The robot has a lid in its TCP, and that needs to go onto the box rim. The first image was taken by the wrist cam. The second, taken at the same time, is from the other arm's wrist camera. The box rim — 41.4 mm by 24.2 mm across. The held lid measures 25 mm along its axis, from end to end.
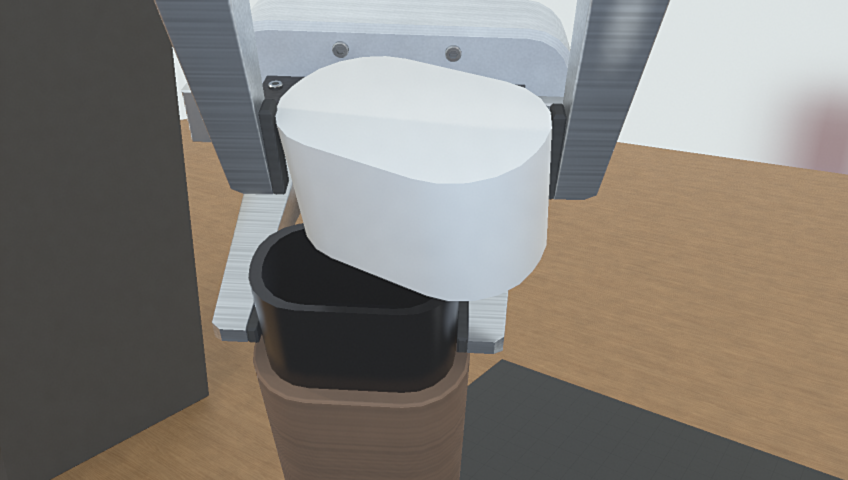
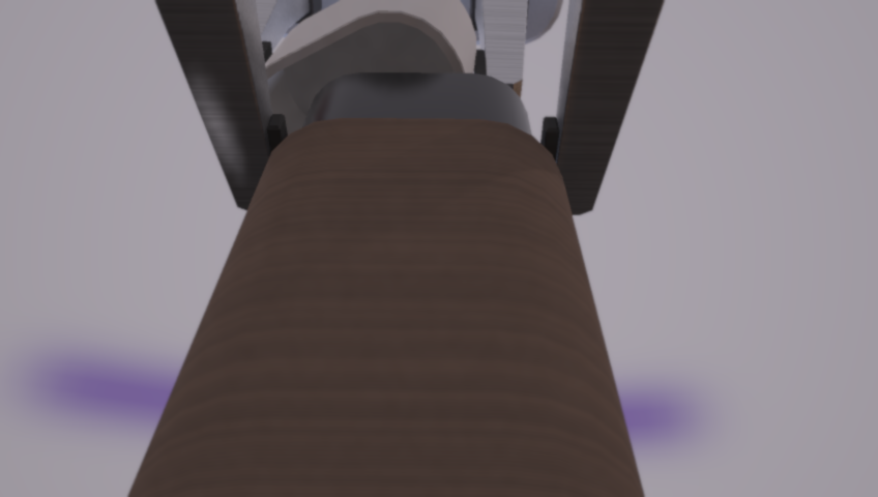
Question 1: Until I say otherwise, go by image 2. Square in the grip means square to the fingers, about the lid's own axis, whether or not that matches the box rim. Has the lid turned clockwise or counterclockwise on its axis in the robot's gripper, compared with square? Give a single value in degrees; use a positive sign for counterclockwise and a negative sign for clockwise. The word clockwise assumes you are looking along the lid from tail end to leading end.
-30.1
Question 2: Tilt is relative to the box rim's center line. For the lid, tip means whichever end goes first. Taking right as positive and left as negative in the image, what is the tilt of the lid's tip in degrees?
-5.1°
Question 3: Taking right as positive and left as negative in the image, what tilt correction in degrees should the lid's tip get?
5.1°
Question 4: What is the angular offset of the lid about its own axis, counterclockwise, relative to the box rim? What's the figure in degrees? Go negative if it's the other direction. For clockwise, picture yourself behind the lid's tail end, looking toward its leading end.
-28.5
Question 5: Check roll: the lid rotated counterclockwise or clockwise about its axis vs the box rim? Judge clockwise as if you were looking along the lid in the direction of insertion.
Clockwise
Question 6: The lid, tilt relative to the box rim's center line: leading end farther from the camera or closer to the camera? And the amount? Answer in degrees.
1.7° farther
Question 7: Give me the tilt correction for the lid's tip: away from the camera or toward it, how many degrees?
Toward the camera, 1.7°
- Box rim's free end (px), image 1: [355, 265]
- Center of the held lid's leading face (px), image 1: [421, 226]
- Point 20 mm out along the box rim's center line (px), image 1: [348, 186]
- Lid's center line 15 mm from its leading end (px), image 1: [414, 161]
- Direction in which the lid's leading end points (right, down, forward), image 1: [0.08, 0.73, 0.68]
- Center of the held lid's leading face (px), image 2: [354, 106]
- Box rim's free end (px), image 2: [418, 134]
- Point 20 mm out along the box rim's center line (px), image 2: [421, 91]
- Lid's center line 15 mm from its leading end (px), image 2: [368, 76]
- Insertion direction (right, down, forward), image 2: [-0.01, 0.58, -0.81]
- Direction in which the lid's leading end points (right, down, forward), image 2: [-0.10, 0.59, -0.80]
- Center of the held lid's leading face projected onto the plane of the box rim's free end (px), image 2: [348, 129]
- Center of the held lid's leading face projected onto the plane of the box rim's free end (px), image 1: [421, 265]
